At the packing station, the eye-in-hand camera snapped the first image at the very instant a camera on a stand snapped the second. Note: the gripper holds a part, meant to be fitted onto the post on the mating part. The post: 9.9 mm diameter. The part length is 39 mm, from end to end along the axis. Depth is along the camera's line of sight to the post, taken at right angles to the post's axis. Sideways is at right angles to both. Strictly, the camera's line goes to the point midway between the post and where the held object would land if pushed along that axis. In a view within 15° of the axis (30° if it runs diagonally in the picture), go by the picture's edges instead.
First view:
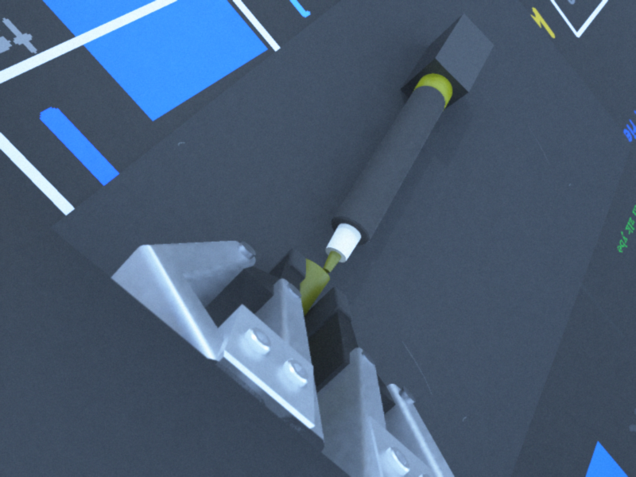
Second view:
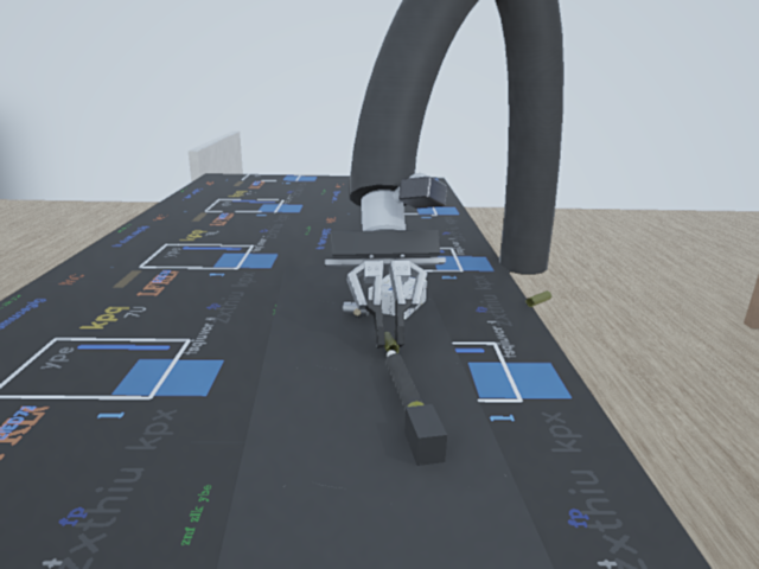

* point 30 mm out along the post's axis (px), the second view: (383, 337)
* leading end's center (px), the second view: (393, 349)
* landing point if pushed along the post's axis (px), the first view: (317, 264)
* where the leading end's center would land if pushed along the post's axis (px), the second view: (393, 350)
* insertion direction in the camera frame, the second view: [0.19, 0.37, -0.91]
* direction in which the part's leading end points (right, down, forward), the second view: [0.18, 0.23, -0.96]
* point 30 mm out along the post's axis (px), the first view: (284, 340)
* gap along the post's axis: 0.0022 m
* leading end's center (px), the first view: (315, 268)
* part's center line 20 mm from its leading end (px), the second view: (389, 343)

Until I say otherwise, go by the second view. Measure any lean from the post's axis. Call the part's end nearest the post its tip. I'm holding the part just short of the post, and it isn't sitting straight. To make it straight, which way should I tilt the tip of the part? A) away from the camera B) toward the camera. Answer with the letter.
A
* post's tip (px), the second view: (389, 351)

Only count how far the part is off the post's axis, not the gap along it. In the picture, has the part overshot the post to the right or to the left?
It has overshot to the right.

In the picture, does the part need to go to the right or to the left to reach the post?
It needs to go to the left.
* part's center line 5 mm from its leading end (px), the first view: (307, 279)
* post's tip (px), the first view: (326, 270)

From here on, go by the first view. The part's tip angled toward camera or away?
toward

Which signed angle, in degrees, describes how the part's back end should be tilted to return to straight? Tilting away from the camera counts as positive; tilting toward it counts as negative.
-8°
